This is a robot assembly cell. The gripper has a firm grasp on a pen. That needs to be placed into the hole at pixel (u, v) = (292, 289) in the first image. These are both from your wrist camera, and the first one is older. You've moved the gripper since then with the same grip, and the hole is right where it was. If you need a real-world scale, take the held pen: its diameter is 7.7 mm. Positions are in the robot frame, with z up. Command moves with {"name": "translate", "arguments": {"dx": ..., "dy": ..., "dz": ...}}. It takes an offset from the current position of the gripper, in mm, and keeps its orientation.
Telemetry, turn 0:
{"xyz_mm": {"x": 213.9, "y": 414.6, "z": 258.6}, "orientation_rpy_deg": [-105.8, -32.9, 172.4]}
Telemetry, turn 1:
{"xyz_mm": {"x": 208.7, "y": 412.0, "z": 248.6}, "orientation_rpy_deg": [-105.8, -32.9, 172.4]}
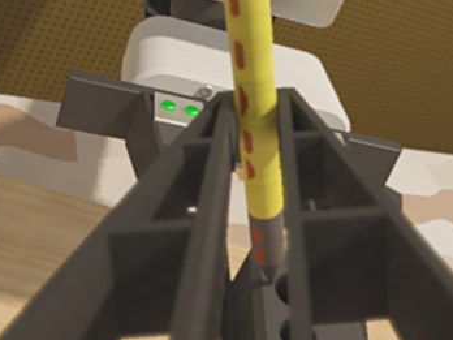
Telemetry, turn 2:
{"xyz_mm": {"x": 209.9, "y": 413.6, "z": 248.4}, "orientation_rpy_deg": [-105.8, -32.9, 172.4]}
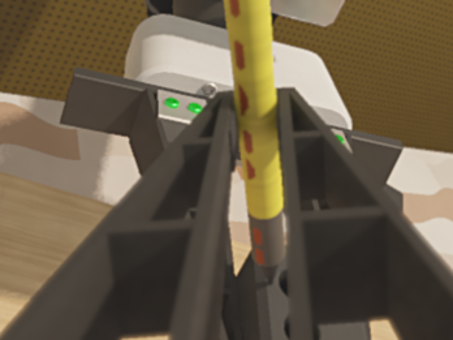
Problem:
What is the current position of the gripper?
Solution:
{"x": 209.9, "y": 413.6, "z": 248.4}

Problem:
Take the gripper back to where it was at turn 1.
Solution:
{"name": "translate", "arguments": {"dx": -1.2, "dy": -1.6, "dz": 0.2}}

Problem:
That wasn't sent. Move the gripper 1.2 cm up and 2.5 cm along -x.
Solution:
{"name": "translate", "arguments": {"dx": -25.0, "dy": 0.0, "dz": 12.0}}
